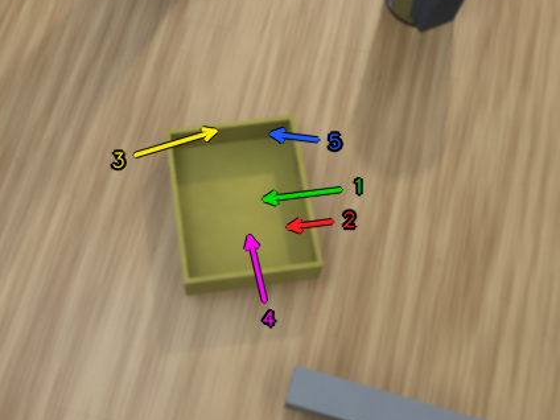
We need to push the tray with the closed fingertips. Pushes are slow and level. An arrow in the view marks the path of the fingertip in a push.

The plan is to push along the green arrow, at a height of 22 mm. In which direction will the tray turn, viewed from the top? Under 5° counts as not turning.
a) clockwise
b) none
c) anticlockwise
b
